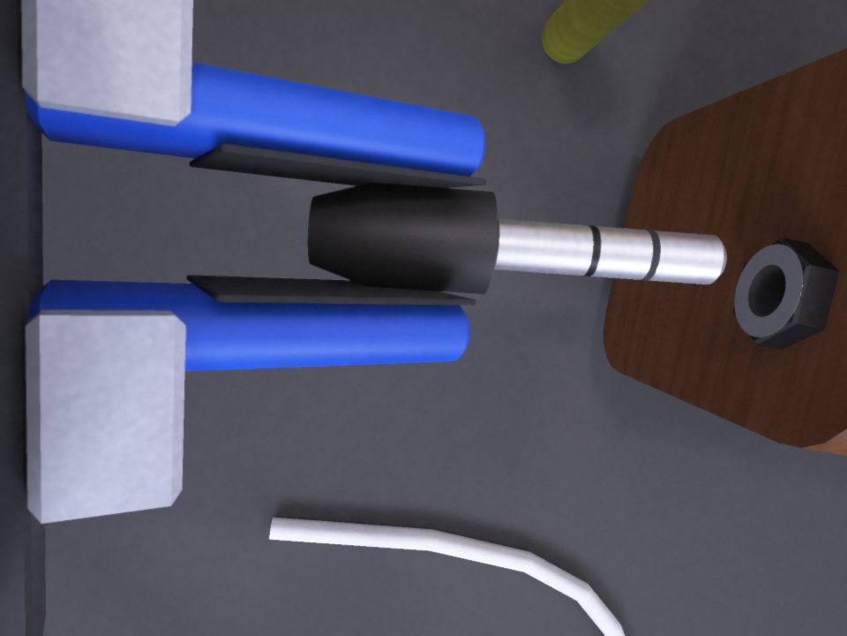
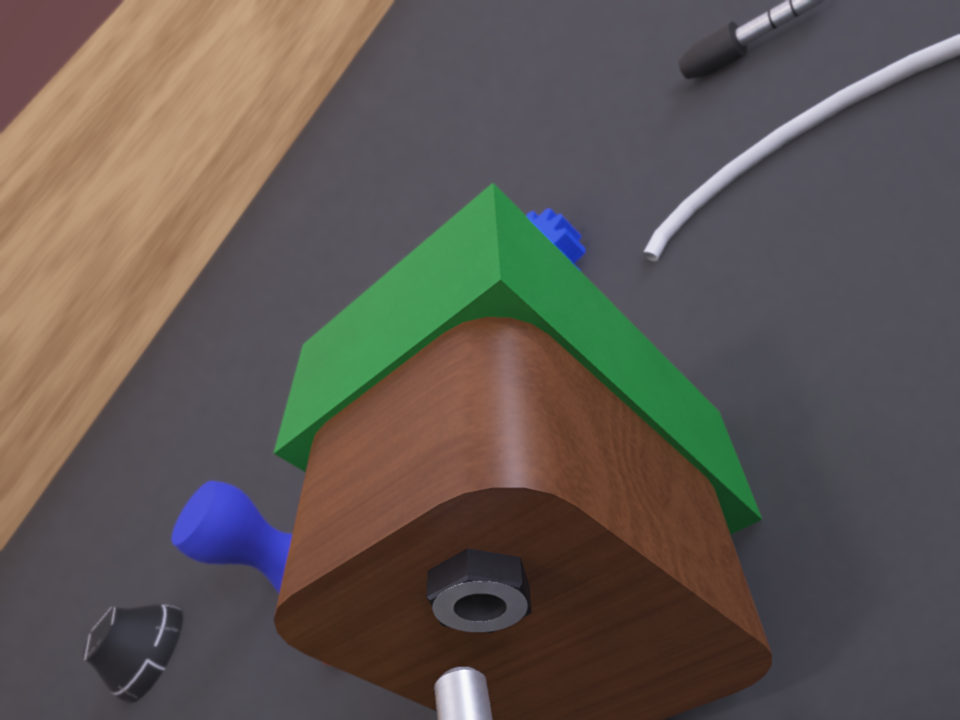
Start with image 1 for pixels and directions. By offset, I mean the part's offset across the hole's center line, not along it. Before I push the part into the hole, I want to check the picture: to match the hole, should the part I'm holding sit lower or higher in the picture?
lower

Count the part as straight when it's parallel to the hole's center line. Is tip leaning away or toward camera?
toward

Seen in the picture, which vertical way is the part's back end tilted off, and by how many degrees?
Down, 7°

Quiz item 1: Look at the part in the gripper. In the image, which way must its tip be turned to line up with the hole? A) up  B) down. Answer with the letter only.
B

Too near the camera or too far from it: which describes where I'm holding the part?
Too near the camera.

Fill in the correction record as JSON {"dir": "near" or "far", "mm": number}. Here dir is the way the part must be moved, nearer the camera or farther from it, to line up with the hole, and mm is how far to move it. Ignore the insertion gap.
{"dir": "far", "mm": 1.2}

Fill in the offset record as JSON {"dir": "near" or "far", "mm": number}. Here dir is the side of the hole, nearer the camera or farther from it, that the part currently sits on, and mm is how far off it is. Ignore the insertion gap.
{"dir": "near", "mm": 1.2}
